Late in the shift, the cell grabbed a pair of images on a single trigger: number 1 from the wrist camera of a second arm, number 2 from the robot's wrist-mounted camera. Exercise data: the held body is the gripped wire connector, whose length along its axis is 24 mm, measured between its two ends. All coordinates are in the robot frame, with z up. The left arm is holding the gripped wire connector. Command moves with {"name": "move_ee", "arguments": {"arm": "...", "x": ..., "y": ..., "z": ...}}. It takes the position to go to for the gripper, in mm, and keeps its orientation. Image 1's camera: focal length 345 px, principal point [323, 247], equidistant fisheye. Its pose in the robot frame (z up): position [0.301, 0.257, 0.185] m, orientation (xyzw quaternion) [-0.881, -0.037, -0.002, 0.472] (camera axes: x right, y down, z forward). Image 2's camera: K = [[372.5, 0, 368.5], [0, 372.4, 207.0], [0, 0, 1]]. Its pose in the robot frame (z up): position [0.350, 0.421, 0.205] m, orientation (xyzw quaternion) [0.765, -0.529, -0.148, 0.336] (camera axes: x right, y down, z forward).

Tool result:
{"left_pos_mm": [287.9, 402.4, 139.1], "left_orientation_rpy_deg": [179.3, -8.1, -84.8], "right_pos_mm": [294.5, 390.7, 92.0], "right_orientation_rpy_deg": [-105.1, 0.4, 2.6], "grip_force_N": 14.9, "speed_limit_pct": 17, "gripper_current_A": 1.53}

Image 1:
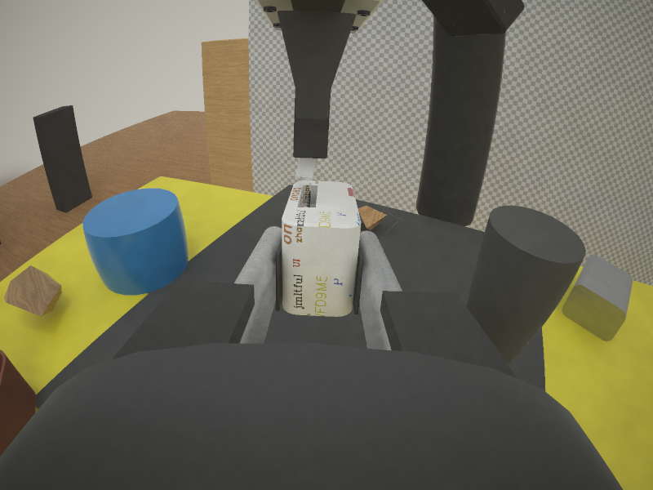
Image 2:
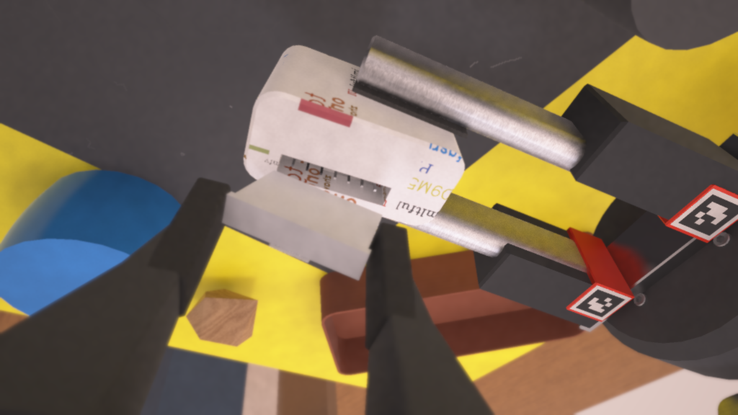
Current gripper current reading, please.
1.53 A
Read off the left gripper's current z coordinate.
139.1
